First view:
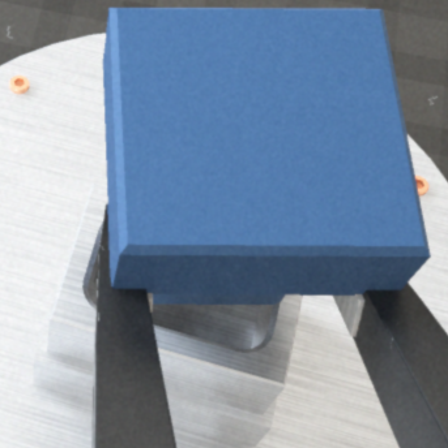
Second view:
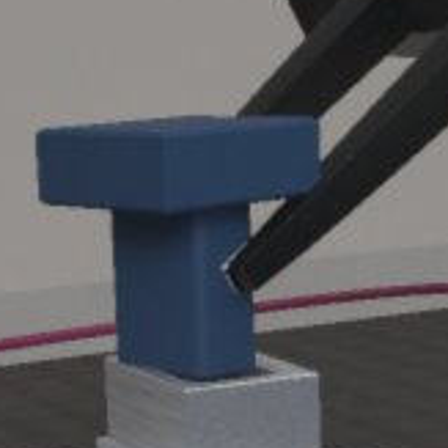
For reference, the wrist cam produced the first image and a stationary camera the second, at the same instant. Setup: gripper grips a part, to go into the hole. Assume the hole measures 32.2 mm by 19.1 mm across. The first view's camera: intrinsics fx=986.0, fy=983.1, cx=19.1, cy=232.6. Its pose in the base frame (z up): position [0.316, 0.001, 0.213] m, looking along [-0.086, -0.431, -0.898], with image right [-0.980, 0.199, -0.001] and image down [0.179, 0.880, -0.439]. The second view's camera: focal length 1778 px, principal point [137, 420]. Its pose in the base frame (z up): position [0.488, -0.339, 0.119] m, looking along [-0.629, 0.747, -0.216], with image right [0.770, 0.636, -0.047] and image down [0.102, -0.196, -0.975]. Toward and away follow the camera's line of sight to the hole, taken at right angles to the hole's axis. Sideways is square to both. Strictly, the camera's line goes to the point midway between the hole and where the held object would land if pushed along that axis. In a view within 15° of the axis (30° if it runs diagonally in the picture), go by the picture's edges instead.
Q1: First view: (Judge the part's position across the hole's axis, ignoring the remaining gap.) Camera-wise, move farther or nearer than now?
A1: Nearer

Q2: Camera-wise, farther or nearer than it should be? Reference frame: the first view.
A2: Farther

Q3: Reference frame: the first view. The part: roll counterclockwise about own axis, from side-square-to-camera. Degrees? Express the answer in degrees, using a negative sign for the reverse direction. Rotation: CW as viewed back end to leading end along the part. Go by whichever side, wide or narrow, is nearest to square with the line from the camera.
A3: 24

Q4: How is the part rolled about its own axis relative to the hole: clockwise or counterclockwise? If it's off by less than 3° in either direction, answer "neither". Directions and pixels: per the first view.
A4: Counterclockwise

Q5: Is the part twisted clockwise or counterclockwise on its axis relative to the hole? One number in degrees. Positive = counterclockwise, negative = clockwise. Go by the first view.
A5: 17
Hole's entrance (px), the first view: [184, 279]
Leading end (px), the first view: [202, 265]
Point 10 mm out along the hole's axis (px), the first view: [192, 256]
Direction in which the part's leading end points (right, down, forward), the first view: [0.00, 0.44, 0.90]
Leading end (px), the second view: [185, 363]
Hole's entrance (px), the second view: [207, 364]
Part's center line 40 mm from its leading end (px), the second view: [177, 163]
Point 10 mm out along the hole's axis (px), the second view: [205, 315]
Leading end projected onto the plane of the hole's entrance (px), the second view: [185, 364]
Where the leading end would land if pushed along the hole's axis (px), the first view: [202, 265]

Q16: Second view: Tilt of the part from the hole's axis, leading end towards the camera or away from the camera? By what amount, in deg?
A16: 0°
